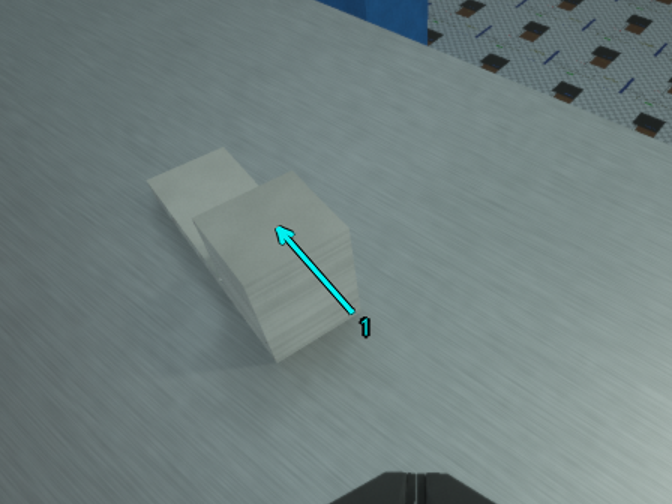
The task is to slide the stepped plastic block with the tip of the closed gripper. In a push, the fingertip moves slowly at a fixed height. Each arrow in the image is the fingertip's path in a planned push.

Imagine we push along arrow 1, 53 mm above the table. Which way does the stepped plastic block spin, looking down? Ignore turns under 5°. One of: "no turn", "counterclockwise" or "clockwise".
no turn
